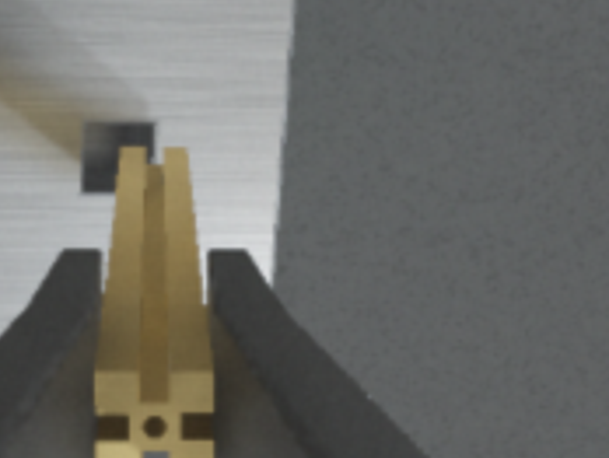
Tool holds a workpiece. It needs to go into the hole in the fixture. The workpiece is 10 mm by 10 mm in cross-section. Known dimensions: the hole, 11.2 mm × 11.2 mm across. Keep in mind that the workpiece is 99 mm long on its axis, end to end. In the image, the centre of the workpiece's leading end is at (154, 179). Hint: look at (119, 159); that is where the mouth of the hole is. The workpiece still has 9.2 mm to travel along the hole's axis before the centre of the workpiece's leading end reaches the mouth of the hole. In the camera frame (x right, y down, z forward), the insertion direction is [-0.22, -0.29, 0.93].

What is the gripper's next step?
Tilt the workpiece's back end 13° right, pivoting on its tip. Roll it 4° clockwise, as seen from its back end. Shift the workpiece 4 mm left and 1 mm toward the top of the picture. Then guide it straight in.
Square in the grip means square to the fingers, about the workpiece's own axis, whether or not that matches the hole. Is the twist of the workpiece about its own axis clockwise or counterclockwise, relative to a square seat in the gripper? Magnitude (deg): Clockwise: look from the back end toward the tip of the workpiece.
counterclockwise, 1°
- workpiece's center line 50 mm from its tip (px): (154, 268)
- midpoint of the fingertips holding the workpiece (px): (154, 345)
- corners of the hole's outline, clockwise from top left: (85, 123), (155, 124), (151, 194), (82, 193)
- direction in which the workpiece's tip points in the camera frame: [0.00, -0.31, 0.95]
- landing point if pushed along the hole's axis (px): (141, 167)
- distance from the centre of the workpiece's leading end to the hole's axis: 4 mm
